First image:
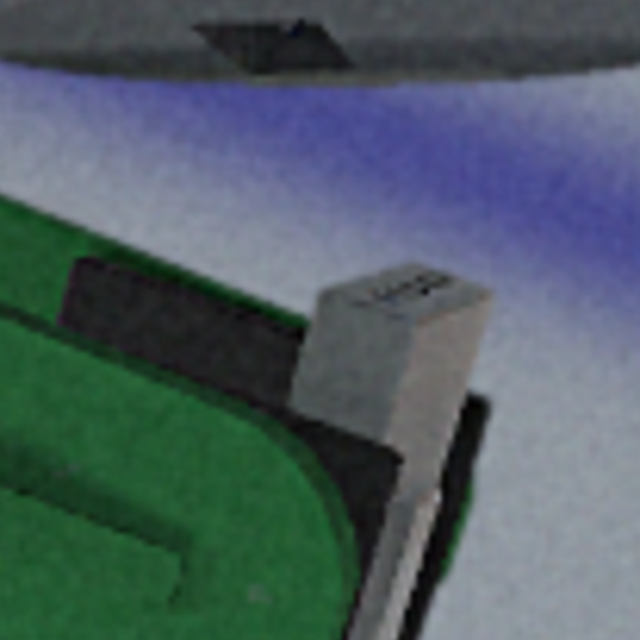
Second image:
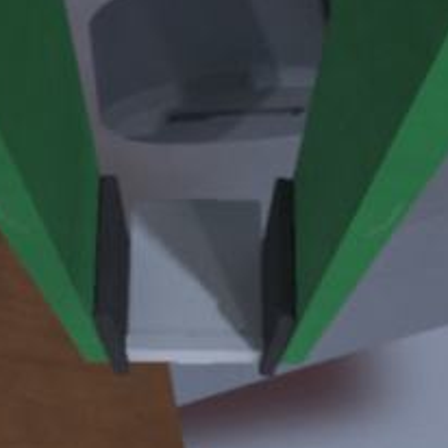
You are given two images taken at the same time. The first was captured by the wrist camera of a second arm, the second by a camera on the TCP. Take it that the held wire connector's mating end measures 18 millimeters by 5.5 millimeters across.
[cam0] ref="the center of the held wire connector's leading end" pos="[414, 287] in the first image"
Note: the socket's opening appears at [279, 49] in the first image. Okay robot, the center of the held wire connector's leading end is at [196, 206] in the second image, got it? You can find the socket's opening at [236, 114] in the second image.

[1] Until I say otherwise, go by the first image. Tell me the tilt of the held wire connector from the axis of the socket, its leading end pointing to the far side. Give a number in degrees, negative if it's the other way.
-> -13

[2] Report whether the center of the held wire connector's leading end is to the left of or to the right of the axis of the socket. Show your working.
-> Leading end at [414, 287], socket at [279, 49]
Gap along the axis ≈ 12.0 mm
Pushed straight in, it lands at [413, 61]
Its miss has a component of 133.3 px right
Scale that way ≈ 19.16 px/mm
Offset = 133.3 / 19.16 = 7.0 mm
Answer: right

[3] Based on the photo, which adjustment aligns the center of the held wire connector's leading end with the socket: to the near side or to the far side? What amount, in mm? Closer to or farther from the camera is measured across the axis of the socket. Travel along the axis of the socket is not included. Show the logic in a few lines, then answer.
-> The first image: leading end at [414, 287], socket at [279, 49]
The second image: leading end at [196, 206], socket at [236, 114]
Let g be the gap along the axis, d the offset away from the first image's camera, and s the offset to the right in the first image
s ≈ 7.0 mm
In the first image it looks 12.6 mm out along the axis: 0.99 g + 0.14 d = 12.6
In the second image it looks -7.1 mm across the axis (right is positive): -0.94 d - 0.35 s = -7.1
Solving: g = 12.0 mm, d = 4.9 mm
Answer: near side, 4.9 mm

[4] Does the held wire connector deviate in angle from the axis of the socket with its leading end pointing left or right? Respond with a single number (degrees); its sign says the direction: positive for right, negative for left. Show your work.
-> Leading end at [414, 287]
10 mm back along its center line: [361, 464]
If it were straight, that would be at [416, 478]
The difference has a component of 54.3 px left
At about 18.68 px/mm, that's 54.3 / 18.68 = 2.9 mm
Its tail end leans asin(2.9 / 10) = 17° that way, so its leading end points right
Answer: +17

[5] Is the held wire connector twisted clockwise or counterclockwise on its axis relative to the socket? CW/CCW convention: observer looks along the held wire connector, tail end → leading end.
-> counterclockwise

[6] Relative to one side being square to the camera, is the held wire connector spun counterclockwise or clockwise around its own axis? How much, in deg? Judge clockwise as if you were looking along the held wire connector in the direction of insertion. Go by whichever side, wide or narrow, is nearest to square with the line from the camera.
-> counterclockwise, 13 degrees
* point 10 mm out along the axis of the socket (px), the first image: [280, 245]
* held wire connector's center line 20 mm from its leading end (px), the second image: [194, 338]
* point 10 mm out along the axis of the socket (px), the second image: [244, 183]
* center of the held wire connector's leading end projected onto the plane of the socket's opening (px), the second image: [186, 126]

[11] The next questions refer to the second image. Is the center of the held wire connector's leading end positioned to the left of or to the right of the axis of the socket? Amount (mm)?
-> left, 7.0 mm

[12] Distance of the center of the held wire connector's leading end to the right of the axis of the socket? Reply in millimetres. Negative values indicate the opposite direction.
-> -7.0
